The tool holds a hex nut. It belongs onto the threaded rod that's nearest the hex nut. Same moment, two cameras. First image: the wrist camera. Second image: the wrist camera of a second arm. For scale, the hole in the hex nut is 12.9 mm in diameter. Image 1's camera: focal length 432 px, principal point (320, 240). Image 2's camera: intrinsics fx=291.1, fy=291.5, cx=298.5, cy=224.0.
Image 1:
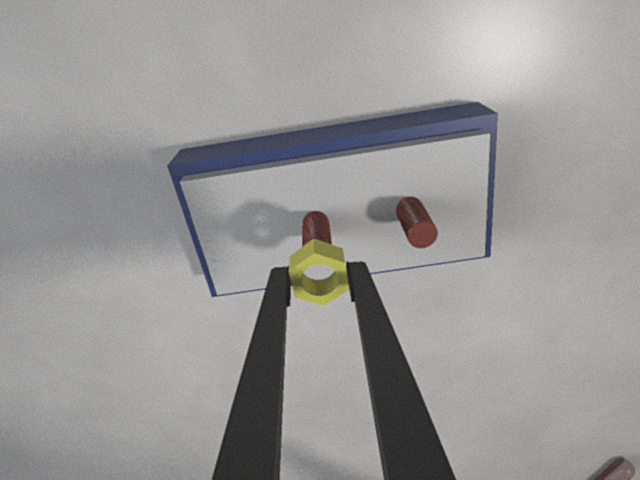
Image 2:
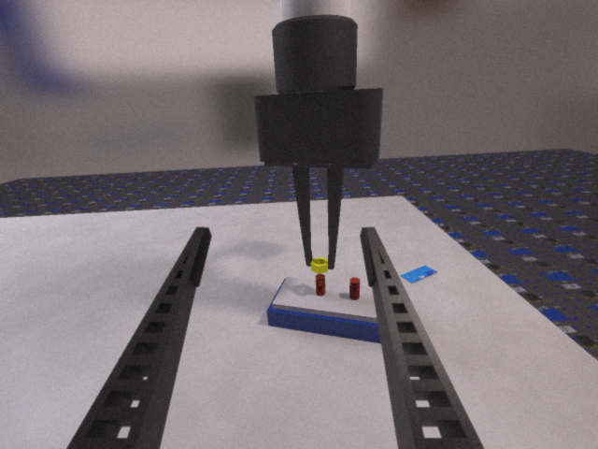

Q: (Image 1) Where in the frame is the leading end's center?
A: (318, 264)
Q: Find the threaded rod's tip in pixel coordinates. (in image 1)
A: (317, 251)
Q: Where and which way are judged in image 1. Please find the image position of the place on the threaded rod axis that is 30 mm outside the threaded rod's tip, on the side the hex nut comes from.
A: (320, 299)
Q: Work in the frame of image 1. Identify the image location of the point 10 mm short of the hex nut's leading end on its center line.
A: (319, 280)
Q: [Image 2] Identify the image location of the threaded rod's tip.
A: (320, 276)
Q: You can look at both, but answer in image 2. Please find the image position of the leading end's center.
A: (320, 269)
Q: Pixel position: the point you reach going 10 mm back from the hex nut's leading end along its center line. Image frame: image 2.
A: (320, 261)
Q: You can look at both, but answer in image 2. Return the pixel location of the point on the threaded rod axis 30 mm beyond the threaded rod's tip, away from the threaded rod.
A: (319, 253)
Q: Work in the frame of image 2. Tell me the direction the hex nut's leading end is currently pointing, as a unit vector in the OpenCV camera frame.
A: [0.05, 0.92, 0.39]
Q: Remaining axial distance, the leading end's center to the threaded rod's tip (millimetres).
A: 10 mm
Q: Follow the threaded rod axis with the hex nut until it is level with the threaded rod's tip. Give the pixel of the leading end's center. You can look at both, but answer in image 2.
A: (320, 276)
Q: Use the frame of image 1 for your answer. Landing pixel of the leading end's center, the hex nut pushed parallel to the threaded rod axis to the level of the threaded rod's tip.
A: (317, 251)
